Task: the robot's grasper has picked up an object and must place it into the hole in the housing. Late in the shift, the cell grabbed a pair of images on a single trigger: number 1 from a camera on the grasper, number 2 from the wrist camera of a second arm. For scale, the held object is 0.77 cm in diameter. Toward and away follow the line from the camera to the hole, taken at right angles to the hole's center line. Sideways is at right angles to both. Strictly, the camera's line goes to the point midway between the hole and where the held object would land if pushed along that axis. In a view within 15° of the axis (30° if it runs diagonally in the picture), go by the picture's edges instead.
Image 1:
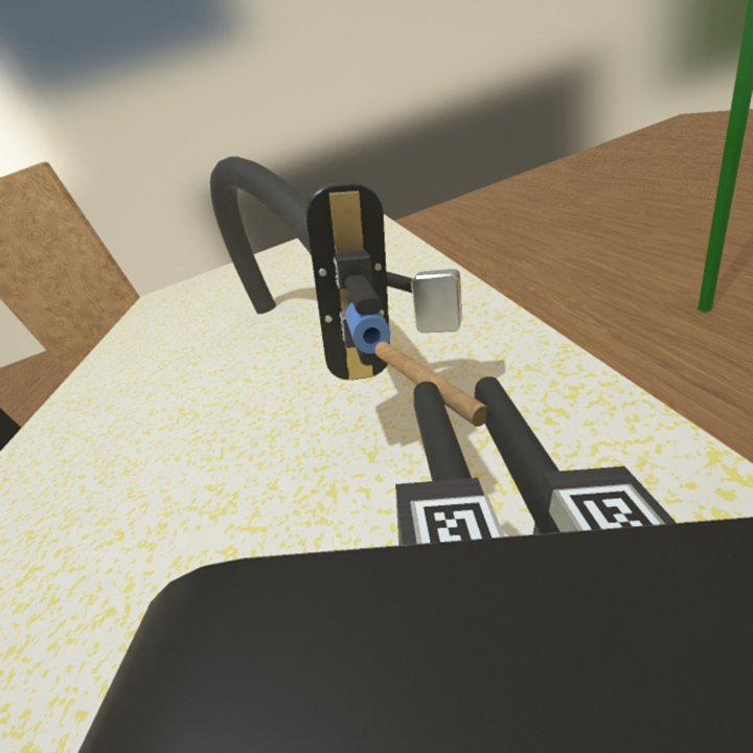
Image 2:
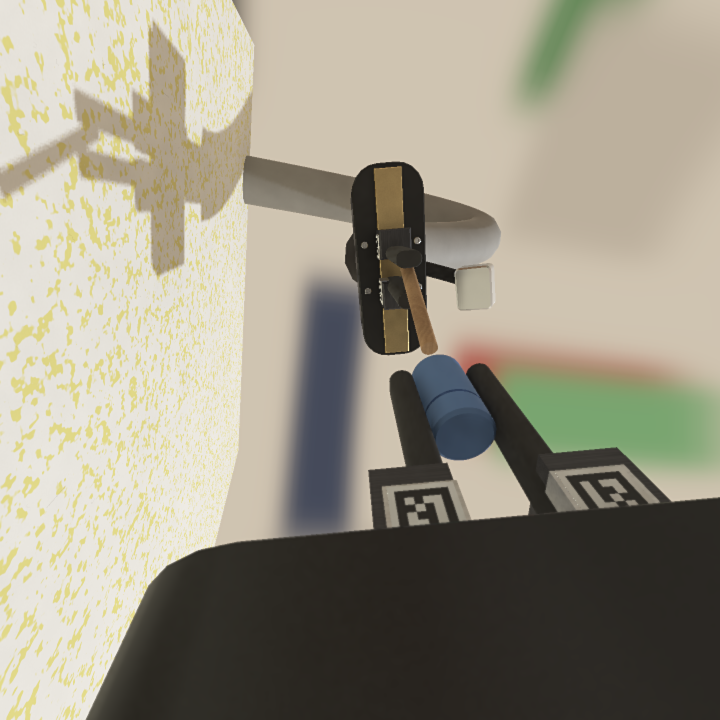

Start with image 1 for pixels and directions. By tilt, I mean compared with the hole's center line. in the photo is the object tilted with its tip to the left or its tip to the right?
left
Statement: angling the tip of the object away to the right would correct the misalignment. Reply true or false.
true
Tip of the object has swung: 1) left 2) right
1
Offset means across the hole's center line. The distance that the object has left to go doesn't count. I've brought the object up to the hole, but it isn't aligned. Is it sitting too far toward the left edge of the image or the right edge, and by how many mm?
The right edge, 2 mm
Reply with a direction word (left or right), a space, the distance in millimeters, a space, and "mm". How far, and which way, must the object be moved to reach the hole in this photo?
left 2 mm
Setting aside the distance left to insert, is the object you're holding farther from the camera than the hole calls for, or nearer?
Nearer
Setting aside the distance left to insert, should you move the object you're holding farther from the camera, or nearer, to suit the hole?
Farther
